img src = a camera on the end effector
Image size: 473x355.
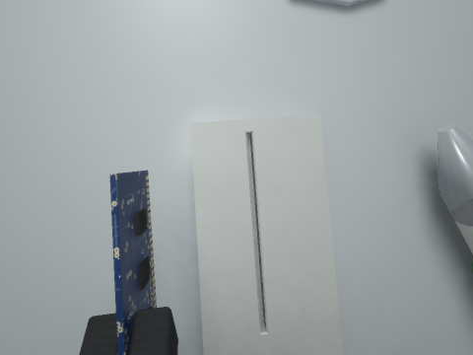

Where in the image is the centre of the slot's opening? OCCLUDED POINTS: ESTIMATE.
[256, 230]

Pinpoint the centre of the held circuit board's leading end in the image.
[153, 291]

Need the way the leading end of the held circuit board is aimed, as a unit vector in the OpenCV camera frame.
[0.00, 0.15, 0.99]

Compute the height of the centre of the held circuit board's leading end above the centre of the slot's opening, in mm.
20.2 mm

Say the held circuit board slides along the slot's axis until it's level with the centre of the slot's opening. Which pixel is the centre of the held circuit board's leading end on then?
[162, 266]

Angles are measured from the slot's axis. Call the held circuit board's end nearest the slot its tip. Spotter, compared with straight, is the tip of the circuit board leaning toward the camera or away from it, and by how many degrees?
Away from the camera, 3°

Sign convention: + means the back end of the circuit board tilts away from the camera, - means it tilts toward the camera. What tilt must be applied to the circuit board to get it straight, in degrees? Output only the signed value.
+3

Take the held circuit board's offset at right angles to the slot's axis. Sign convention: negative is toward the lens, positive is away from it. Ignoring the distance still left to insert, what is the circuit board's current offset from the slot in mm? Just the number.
11.2

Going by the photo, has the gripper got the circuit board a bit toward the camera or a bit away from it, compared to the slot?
A bit away from the camera, 11.2 mm.

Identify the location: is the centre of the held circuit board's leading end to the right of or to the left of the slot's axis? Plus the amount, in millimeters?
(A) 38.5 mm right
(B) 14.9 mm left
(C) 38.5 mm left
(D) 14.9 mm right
C

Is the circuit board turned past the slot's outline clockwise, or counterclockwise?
counterclockwise

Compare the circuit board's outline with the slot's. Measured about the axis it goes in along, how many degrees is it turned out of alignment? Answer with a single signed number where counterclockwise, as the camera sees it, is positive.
+2 degrees

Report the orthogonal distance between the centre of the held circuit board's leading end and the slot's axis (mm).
40.1 mm
